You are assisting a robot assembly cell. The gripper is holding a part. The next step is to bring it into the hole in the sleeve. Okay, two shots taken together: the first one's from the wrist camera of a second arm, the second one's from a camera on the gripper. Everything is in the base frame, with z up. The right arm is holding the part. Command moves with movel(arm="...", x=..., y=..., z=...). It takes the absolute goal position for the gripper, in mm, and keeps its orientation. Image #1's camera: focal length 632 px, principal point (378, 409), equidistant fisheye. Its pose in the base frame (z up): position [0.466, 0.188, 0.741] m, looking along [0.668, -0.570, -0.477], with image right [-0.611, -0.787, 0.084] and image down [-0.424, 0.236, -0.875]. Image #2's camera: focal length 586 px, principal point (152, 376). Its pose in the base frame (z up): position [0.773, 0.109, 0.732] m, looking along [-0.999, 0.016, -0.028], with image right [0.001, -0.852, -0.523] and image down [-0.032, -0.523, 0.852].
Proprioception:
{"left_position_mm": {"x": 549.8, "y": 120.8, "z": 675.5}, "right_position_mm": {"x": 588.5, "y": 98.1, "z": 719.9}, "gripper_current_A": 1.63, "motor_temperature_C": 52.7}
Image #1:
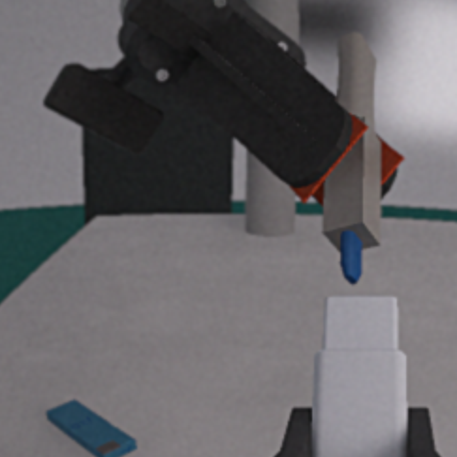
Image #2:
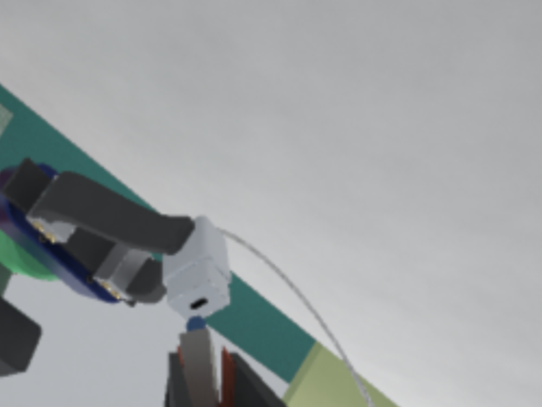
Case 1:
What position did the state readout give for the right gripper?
{"x": 588.5, "y": 98.1, "z": 719.9}
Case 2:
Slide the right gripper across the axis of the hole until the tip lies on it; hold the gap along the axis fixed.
movel(arm="right", x=587.1, y=96.1, z=720.0)
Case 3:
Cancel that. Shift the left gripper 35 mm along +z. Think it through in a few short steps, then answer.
Now at {"x": 549.8, "y": 120.8, "z": 675.5}
Move by {"x": 0.0, "y": 0.0, "z": 35.0}
x: 549.8 + 0.0 = 549.8
y: 120.8 + 0.0 = 120.8
z: 675.5 + 35.0 = 710.5
Final answer: movel(arm="left", x=549.8, y=120.8, z=710.5)
